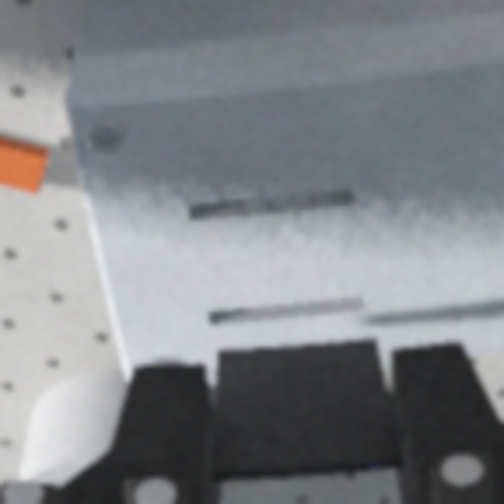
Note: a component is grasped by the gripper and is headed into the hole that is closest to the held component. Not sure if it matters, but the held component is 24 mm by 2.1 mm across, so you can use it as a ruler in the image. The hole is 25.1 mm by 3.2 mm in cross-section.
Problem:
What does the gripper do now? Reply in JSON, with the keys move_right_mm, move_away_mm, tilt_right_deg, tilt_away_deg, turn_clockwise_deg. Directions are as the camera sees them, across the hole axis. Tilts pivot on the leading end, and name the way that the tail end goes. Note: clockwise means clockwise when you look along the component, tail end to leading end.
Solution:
{"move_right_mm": -1.1, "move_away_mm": 0.7, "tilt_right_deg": 0, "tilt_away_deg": 11, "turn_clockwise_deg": -2}
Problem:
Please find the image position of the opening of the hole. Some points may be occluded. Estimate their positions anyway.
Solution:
(286, 311)
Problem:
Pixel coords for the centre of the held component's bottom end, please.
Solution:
(297, 349)
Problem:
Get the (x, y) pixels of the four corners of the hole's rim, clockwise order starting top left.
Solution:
(206, 311), (365, 295), (366, 309), (209, 325)
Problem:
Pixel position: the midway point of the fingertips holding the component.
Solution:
(302, 413)
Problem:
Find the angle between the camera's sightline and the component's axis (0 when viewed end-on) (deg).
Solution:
31.6°
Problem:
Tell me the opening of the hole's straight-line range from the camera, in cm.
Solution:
18.6 cm
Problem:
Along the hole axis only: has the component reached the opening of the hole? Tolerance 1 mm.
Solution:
no
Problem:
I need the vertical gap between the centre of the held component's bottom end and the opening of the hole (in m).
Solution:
0.0102 m
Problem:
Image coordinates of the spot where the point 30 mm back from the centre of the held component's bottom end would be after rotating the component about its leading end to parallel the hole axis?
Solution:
(309, 493)
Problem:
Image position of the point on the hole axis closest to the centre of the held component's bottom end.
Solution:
(290, 352)
